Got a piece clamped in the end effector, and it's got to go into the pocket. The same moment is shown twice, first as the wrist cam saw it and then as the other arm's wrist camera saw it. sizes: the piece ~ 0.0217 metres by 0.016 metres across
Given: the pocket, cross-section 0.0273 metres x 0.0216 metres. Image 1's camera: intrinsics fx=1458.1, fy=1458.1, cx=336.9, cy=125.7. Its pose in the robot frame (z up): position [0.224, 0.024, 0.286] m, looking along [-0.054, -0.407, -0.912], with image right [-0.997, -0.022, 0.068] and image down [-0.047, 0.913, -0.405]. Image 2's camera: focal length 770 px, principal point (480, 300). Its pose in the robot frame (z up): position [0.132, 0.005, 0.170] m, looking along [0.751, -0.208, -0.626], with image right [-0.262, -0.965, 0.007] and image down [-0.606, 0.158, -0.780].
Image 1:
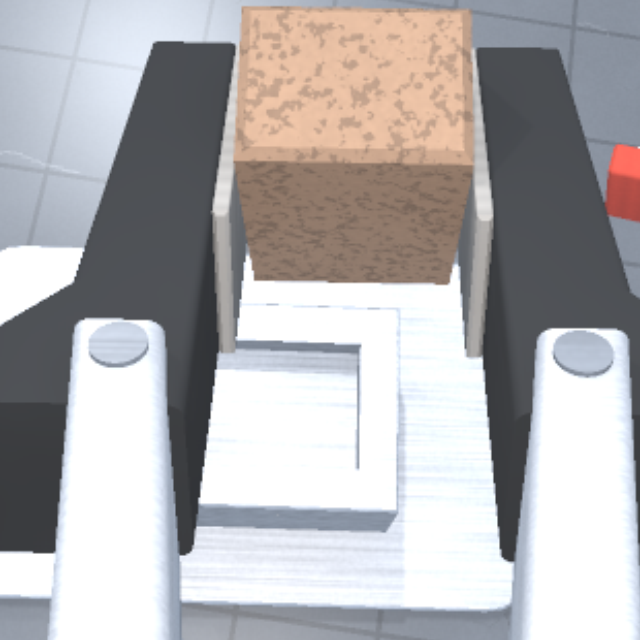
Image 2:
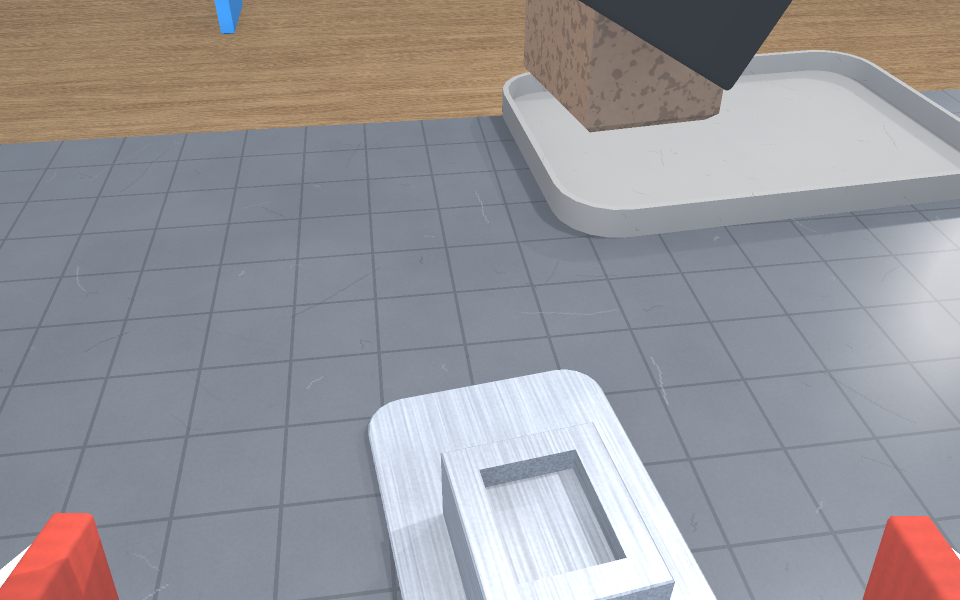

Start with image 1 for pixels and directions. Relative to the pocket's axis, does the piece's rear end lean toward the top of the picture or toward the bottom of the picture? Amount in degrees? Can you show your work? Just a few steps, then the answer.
Lower end at (352, 218)
30 mm back along its center line: (354, 105)
If it were straight, that would be at (377, 109)
The difference has a component of 3.4 px toward the top of the picture
At about 9.54 px/mm, that's 3.4 / 9.54 = 0.4 mm
Its rear end leans asin(0.4 / 30) = 1° that way, so its lower end points toward the bottom of the picture
Final answer: 1° up
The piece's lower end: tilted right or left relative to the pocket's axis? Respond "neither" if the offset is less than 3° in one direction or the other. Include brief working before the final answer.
Lower end at (352, 218)
30 mm back along its center line: (354, 105)
If it were straight, that would be at (377, 109)
The difference has a component of 22.4 px left
At about 10.46 px/mm, that's 22.4 / 10.46 = 2.1 mm
Its rear end leans asin(2.1 / 30) = 4° that way, so its lower end points right
Final answer: Right
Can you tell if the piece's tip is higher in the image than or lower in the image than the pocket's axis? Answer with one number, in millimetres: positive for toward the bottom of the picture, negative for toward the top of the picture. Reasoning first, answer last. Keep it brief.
Lower end at (352, 218), pocket at (279, 402)
Gap along the axis ≈ 90.2 mm
Pushed straight in, it lands at (311, 402)
Its miss has a component of 0.9 px toward the top of the picture
Scale that way ≈ 5.82 px/mm
Offset = 0.9 / 5.82 = 0.2 mm
Final answer: -0.2
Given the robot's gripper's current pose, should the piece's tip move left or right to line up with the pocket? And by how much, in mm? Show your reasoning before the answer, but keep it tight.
Lower end at (352, 218), pocket at (279, 402)
Gap along the axis ≈ 90.2 mm
Pushed straight in, it lands at (311, 402)
Its miss has a component of 31.7 px right
Scale that way ≈ 5.87 px/mm
Offset = 31.7 / 5.87 = 5.4 mm
Final answer: 5.4 mm left
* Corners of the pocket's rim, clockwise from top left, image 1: (203, 338), (360, 344), (358, 469), (195, 464)
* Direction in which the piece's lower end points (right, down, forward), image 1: [0.00, 0.42, 0.91]
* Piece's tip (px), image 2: (613, 95)
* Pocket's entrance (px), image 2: (549, 511)
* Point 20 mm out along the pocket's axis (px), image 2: (556, 445)
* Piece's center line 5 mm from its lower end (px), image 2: (617, 54)
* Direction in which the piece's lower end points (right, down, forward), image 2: [0.00, 0.82, 0.57]
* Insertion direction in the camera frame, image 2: [-0.01, 0.78, 0.63]
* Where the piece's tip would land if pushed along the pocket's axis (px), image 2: (559, 533)
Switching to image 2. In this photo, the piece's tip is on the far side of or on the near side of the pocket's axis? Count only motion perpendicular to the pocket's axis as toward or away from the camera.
Near side
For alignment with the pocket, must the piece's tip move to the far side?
Yes
